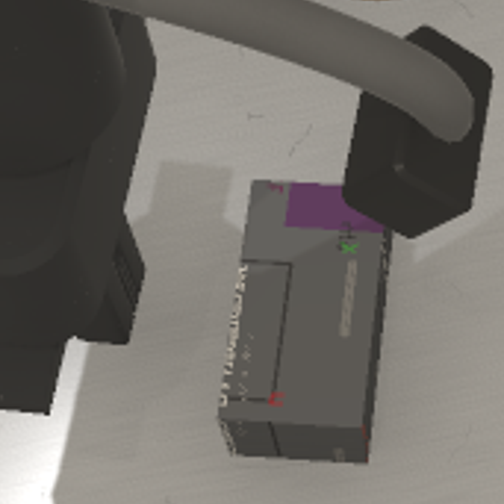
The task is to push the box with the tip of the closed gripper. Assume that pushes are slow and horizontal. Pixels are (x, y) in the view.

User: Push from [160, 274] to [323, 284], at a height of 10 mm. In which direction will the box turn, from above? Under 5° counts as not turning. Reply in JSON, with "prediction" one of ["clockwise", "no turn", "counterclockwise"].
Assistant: {"prediction": "clockwise"}
